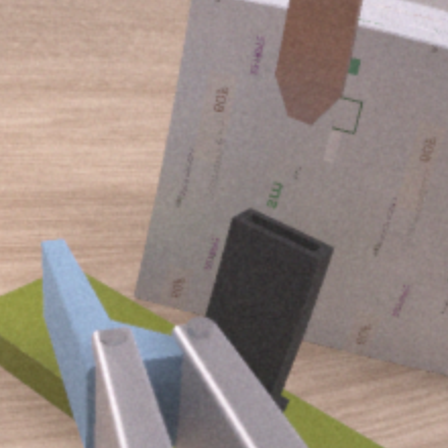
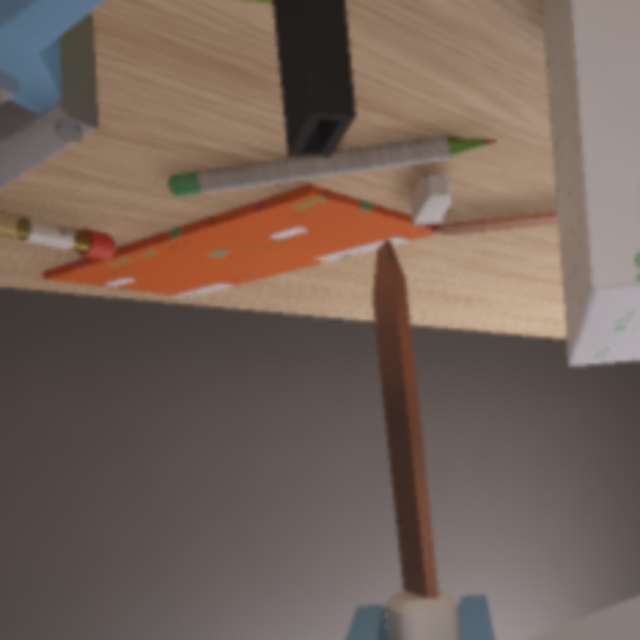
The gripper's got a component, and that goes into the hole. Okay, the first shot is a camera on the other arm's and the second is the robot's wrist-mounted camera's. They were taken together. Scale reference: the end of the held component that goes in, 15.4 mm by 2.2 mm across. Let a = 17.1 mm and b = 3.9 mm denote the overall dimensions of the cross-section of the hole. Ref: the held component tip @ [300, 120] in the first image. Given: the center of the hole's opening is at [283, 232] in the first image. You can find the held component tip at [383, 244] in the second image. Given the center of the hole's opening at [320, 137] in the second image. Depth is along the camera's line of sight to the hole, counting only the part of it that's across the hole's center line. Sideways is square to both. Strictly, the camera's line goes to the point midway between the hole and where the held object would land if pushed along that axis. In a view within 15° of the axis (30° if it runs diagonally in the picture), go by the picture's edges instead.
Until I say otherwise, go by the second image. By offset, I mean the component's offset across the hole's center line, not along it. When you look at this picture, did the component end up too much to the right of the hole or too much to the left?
right

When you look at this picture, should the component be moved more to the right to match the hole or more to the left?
left

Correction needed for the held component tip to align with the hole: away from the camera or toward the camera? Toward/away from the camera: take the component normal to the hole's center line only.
Away

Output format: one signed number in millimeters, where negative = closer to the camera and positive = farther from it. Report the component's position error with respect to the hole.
-3.4

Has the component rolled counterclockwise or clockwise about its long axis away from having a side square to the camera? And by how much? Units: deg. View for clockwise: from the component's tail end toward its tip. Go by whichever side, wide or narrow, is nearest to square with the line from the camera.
Clockwise, 17°

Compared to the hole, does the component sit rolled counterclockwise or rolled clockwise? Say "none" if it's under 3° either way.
none

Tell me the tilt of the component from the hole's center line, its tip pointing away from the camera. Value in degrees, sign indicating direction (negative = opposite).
0

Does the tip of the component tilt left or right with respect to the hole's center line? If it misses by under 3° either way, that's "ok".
ok
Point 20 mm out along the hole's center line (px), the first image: [307, 144]
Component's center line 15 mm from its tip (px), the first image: [315, 52]
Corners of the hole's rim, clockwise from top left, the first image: [245, 219], [254, 214], [321, 246], [314, 251]
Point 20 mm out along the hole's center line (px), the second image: [330, 244]
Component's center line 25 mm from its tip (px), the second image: [397, 377]
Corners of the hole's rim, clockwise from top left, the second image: [319, 119], [341, 120], [320, 153], [301, 152]
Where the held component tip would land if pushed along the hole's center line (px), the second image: [373, 127]
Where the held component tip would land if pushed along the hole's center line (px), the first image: [277, 210]

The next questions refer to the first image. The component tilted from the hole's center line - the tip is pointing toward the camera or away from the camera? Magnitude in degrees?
Toward, 1°
